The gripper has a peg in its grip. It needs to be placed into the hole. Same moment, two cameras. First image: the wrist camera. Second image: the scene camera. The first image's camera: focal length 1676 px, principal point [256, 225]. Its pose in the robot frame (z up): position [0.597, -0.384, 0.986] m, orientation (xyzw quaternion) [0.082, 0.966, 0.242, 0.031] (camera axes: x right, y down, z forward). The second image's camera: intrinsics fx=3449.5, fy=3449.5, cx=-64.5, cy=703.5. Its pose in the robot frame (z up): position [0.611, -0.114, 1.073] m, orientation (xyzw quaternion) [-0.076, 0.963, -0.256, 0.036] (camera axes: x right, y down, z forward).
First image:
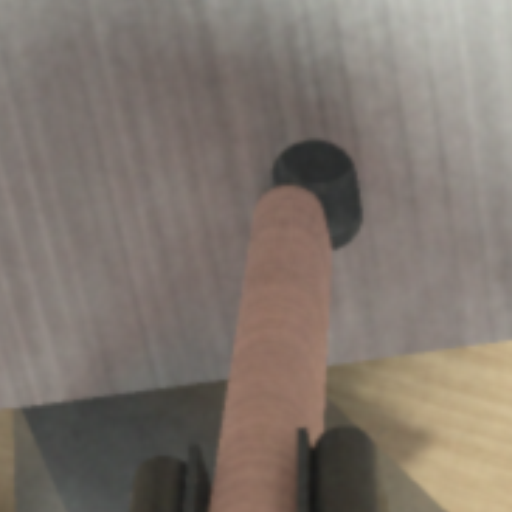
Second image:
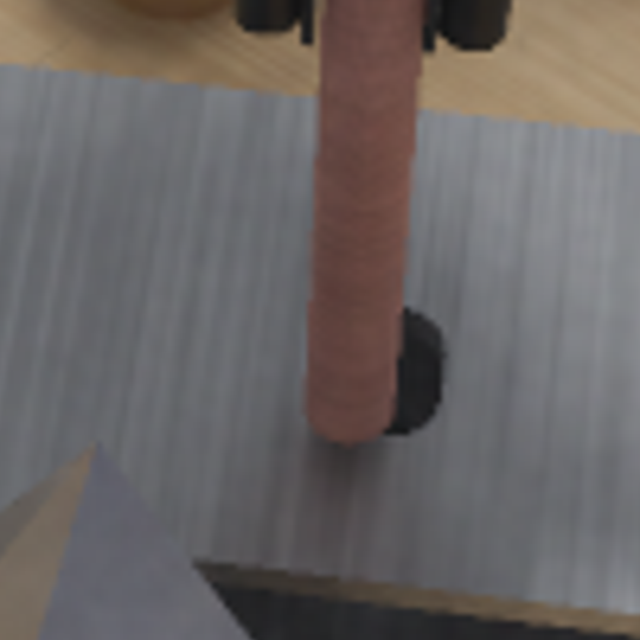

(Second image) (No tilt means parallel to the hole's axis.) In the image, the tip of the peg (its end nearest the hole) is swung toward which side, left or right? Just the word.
right
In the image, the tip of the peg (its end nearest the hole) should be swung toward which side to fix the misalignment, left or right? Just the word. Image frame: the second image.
left
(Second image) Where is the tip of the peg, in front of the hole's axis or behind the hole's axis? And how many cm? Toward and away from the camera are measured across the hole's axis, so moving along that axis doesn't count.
0.35 cm in front
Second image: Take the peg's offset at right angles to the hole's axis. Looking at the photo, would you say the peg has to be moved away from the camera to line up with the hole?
Yes
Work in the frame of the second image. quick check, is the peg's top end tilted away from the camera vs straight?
yes
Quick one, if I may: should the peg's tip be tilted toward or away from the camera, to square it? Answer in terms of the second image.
Away
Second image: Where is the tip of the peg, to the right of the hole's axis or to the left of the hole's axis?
left
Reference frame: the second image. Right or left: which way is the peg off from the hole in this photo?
It's off to the left.
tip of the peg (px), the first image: [293, 234]
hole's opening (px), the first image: [317, 197]
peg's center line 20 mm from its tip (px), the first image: [284, 323]
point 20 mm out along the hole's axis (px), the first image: [319, 286]
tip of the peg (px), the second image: [350, 388]
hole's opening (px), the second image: [390, 370]
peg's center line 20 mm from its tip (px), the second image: [359, 243]
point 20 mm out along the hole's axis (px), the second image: [409, 233]
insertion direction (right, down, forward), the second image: [0.03, 0.50, 0.87]
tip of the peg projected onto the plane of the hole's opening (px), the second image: [349, 398]
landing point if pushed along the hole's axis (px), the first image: [293, 228]
